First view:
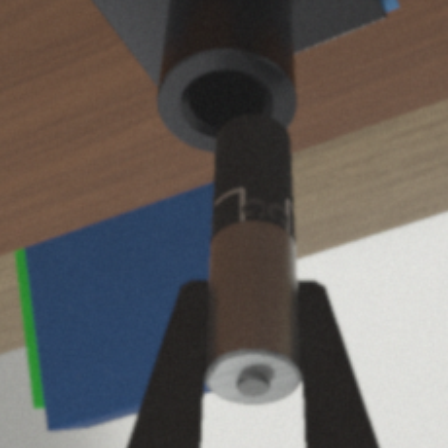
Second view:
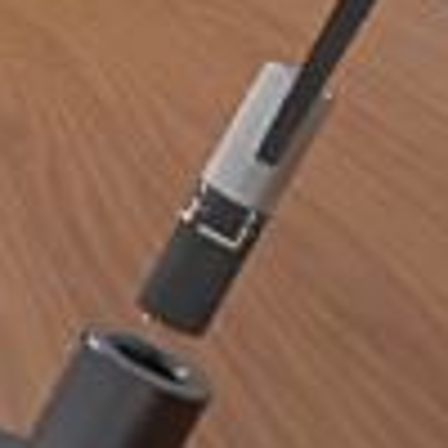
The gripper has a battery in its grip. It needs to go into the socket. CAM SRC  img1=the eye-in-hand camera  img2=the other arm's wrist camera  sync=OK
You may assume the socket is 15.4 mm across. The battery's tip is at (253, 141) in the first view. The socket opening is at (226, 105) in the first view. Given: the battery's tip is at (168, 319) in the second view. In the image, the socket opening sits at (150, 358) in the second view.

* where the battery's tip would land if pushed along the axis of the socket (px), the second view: (144, 363)
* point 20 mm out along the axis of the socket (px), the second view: (200, 267)
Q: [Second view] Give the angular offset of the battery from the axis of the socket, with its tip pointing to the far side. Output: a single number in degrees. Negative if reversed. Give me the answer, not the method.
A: 0.0
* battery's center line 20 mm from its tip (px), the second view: (221, 224)
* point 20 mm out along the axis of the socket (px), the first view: (224, 179)
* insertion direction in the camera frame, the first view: [0.00, -0.61, 0.79]
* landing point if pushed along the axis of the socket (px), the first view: (253, 107)
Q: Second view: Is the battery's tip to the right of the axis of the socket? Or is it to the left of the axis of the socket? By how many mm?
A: 1 mm left
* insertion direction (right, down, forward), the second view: [-0.50, 0.84, 0.21]
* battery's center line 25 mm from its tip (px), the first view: (253, 245)
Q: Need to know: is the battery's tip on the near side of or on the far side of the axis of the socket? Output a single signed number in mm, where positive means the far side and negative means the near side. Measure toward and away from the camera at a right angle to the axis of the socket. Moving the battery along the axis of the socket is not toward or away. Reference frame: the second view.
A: -5
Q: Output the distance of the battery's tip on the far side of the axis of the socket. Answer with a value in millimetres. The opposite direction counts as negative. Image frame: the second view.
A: -5
